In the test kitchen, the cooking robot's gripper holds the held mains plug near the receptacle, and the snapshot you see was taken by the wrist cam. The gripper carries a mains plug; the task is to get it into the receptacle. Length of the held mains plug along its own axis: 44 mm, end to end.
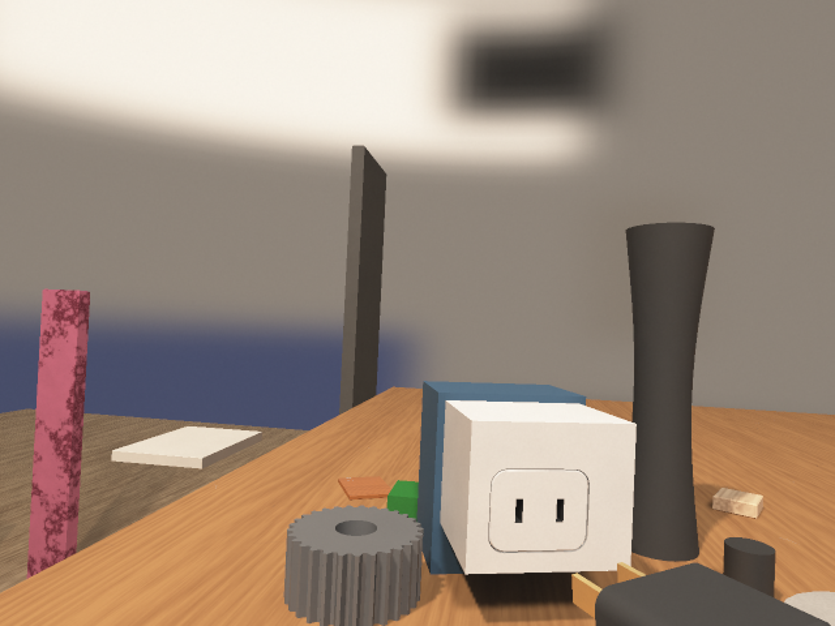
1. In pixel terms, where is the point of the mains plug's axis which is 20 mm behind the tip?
(664, 623)
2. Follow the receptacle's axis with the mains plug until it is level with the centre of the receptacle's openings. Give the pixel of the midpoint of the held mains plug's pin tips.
(538, 521)
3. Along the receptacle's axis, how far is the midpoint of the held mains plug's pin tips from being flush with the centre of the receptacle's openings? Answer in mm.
38 mm
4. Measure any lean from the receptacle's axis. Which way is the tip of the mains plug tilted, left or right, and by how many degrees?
Left, 13 degrees
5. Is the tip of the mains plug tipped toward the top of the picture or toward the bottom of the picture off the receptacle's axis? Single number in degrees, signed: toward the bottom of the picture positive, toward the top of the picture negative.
2
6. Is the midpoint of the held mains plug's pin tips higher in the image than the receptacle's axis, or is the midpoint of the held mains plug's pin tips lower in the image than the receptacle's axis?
Lower
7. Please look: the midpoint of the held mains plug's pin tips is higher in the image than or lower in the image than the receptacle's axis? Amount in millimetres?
Lower, 3 mm
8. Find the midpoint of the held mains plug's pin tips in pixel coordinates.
(597, 581)
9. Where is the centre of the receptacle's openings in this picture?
(539, 510)
